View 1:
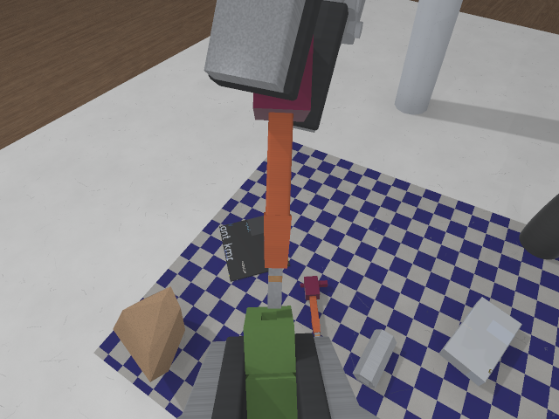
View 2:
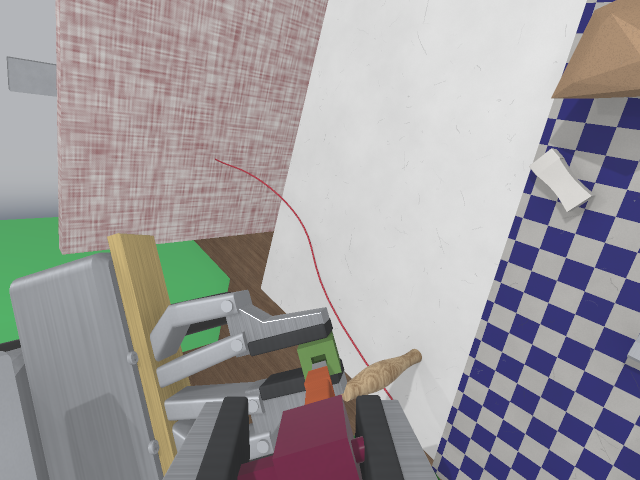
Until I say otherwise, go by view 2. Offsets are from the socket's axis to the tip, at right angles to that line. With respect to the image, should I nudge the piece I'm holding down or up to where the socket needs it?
up
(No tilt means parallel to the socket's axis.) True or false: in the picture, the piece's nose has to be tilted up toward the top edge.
False
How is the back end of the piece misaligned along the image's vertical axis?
Tilted down
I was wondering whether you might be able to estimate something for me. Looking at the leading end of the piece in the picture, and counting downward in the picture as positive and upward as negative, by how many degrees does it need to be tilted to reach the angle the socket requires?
+4°
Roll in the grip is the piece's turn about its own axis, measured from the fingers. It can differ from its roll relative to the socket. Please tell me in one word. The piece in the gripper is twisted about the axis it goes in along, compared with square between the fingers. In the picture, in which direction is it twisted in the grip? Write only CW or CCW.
CCW
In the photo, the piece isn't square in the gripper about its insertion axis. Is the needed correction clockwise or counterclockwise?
Clockwise
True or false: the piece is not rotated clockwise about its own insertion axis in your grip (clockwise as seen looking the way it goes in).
True
